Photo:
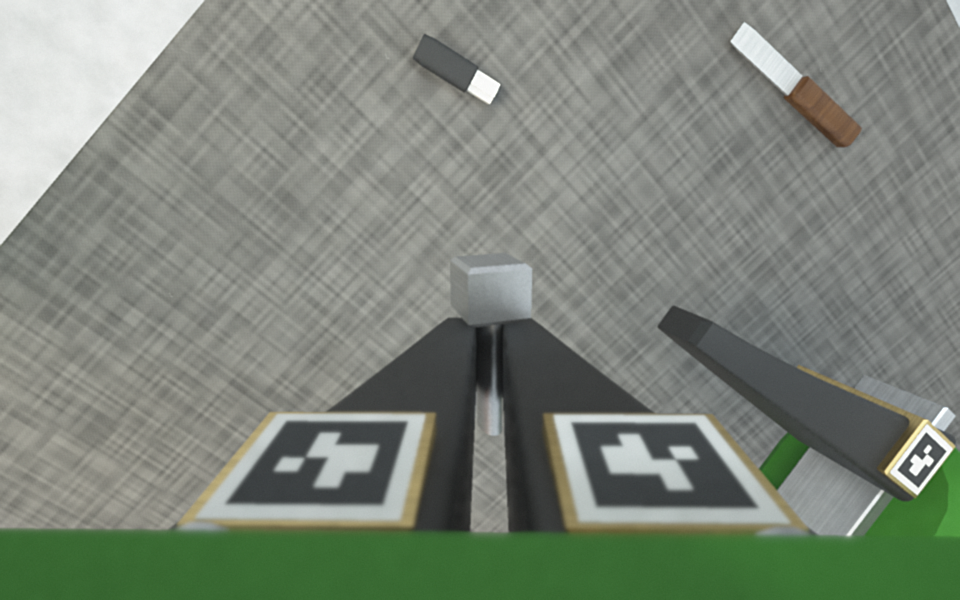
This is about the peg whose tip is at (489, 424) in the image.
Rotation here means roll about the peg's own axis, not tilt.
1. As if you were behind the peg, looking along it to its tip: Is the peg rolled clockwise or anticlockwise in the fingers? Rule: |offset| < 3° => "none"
anticlockwise
